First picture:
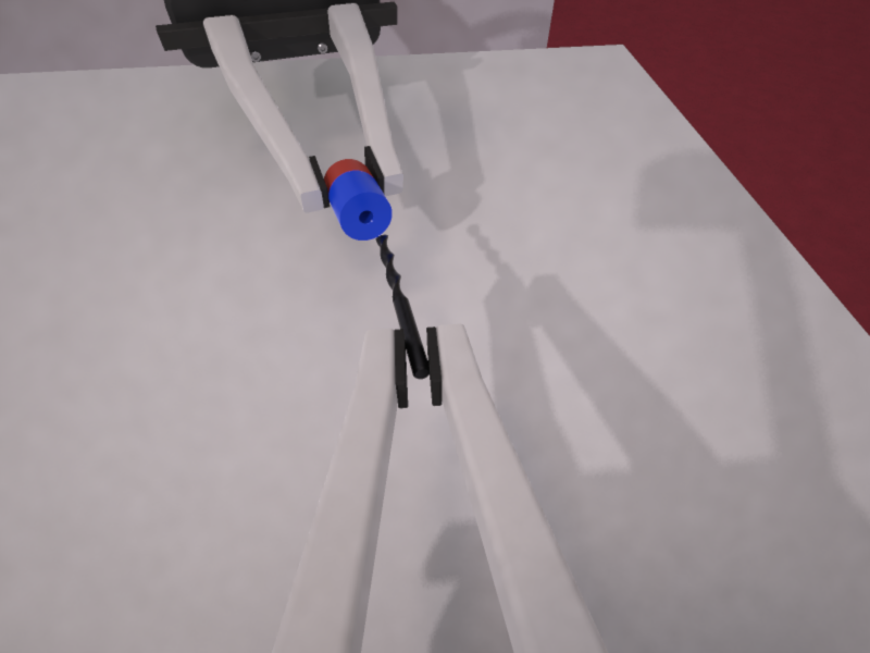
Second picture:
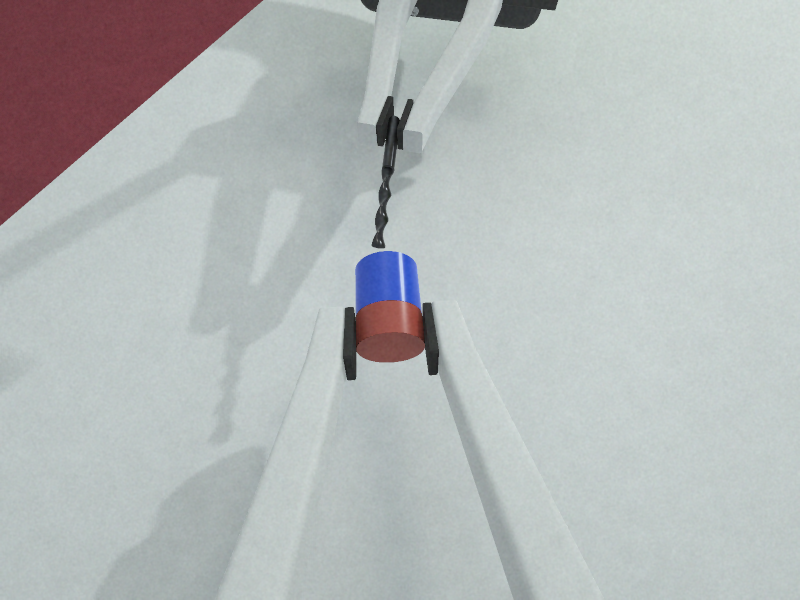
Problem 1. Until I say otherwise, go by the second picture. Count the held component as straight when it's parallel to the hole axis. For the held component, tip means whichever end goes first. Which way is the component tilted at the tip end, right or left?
Left
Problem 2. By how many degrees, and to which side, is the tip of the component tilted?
8° to the left
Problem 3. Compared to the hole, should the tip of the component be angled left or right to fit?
Right.
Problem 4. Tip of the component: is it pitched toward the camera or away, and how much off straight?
Away, 2°
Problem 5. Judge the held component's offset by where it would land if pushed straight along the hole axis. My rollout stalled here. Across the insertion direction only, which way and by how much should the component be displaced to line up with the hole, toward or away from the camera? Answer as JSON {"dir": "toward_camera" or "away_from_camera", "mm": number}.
{"dir": "toward_camera", "mm": 1.9}
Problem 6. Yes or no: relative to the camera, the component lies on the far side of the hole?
Yes
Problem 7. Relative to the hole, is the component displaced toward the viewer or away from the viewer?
Away from the viewer
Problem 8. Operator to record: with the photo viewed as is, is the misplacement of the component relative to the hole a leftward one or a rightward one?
Leftward
